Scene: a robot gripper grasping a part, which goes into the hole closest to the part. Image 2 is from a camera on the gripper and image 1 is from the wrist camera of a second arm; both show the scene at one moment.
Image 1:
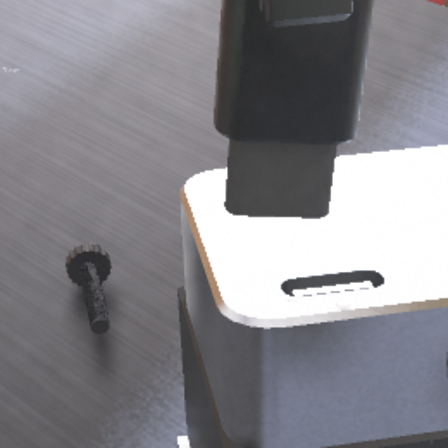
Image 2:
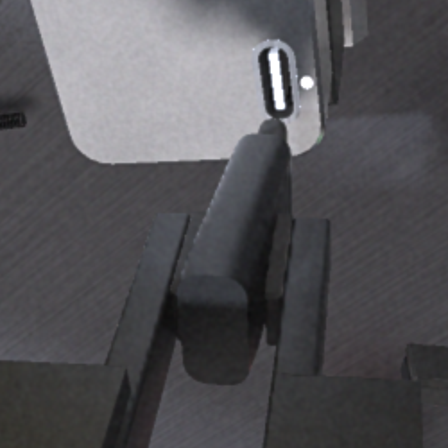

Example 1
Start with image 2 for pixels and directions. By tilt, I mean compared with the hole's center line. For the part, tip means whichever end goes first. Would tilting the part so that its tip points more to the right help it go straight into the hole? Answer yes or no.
no
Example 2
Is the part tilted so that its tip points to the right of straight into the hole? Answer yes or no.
yes
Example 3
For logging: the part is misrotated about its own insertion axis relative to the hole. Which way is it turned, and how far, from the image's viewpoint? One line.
clockwise 5 degrees
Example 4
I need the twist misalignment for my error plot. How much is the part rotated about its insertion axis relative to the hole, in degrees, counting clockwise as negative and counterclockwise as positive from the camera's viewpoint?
-5°
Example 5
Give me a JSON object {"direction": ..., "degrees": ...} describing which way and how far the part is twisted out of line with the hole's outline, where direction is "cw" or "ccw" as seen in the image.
{"direction": "cw", "degrees": 5}
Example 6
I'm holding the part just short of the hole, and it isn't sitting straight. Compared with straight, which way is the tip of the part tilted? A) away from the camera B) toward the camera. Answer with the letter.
A
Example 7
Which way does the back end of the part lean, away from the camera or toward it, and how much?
Toward the camera, 6 degrees.
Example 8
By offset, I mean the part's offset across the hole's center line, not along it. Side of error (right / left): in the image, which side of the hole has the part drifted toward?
Right
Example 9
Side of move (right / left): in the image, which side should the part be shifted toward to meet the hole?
Left
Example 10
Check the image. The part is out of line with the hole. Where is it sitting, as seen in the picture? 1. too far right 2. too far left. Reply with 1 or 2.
1
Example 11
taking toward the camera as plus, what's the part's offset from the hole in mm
-7.1 mm
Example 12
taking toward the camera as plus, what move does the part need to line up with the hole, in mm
+7.1 mm
